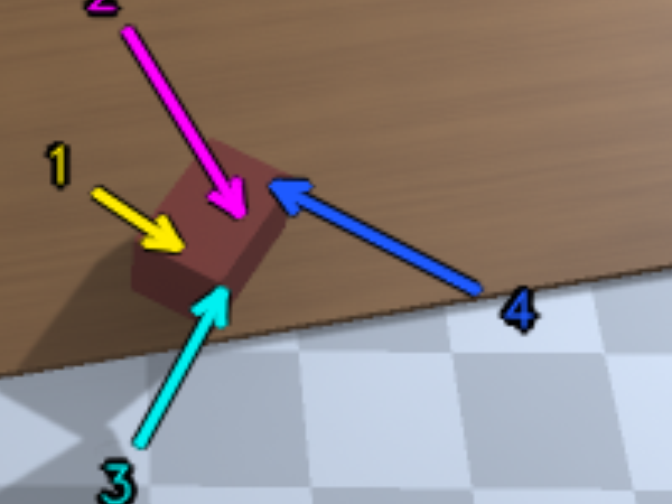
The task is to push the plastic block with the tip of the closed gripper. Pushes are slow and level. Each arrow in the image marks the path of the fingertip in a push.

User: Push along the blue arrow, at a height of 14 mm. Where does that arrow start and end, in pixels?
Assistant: From [475, 289] to [276, 186]

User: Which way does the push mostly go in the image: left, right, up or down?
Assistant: left

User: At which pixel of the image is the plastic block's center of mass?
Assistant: [211, 233]

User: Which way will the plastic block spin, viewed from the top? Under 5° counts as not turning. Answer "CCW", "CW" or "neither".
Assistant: CCW
